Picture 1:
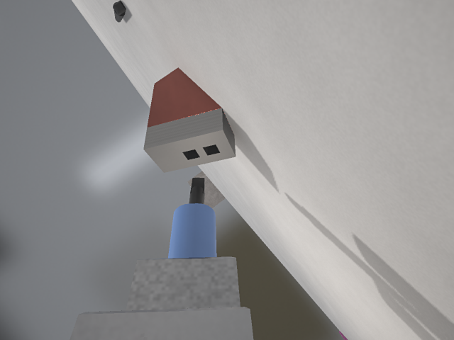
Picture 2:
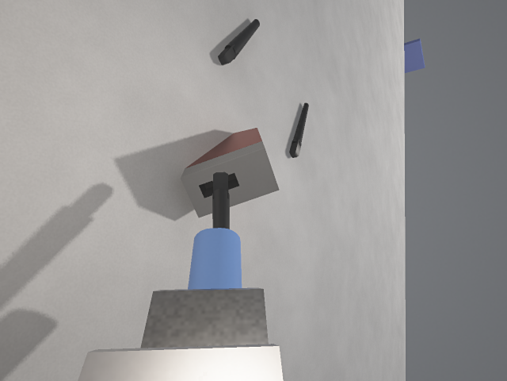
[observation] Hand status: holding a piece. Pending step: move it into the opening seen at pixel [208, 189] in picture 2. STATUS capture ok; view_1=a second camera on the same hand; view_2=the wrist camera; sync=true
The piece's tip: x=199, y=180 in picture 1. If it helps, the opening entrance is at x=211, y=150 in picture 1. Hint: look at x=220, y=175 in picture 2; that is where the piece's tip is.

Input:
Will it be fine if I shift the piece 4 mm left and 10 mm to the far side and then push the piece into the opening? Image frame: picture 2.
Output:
No. Tilt the piece's back end 5.4 deg left and 25.0 deg to the near side, pivoting on its tip. Roll it 19.9 deg counterclockwise, as seen from its back end. Then make that move, and guide it straight in.
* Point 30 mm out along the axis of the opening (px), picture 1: x=211, y=210
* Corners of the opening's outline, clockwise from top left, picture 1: x=202, y=147, x=215, y=144, x=220, y=152, x=207, y=155
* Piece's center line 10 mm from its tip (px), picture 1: x=197, y=192
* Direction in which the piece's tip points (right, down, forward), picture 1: [-0.03, -0.49, 0.87]
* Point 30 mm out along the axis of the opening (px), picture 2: x=202, y=221
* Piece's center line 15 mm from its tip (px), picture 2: x=221, y=205
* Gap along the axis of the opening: 10 mm
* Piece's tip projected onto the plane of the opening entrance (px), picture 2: x=221, y=167
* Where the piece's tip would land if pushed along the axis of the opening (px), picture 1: x=199, y=163
